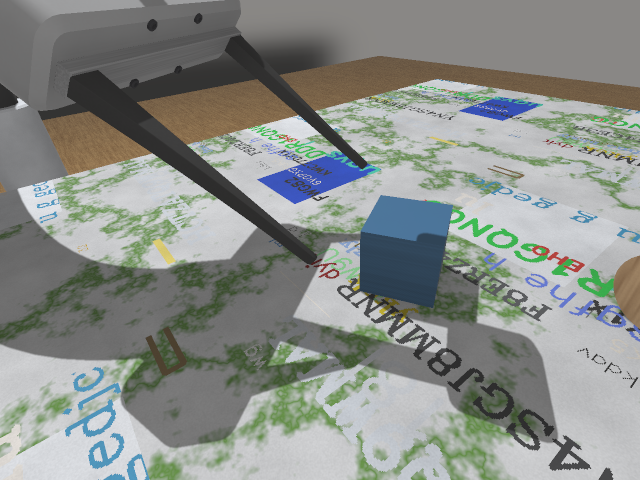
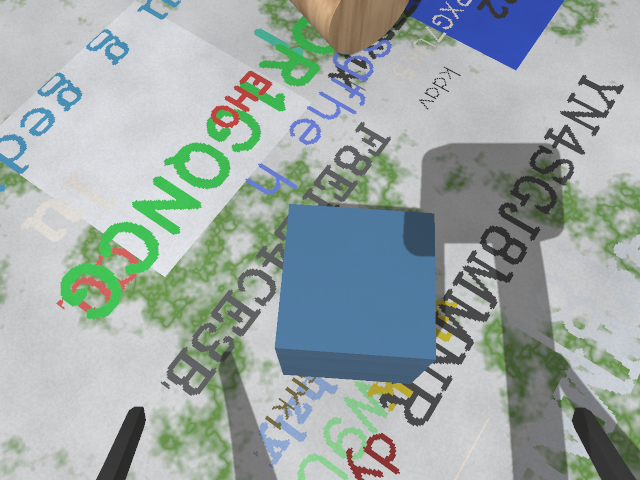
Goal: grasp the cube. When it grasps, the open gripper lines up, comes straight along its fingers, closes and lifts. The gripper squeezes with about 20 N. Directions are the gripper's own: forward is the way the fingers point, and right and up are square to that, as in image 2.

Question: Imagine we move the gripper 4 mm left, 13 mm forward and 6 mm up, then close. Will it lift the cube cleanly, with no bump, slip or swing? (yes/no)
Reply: no

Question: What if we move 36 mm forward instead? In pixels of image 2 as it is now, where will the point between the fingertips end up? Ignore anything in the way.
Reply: (351, 322)

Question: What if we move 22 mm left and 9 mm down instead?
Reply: (266, 443)

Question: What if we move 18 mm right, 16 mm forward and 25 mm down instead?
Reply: (416, 439)

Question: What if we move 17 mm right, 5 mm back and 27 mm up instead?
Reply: (450, 332)
